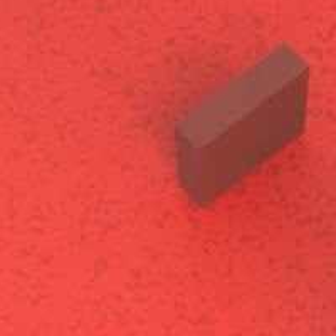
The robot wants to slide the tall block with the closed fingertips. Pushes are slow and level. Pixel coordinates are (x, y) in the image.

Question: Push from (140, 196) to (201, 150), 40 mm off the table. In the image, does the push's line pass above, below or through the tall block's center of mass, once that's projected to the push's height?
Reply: Through it

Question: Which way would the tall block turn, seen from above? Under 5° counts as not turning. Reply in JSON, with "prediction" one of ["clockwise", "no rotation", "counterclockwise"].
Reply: {"prediction": "no rotation"}
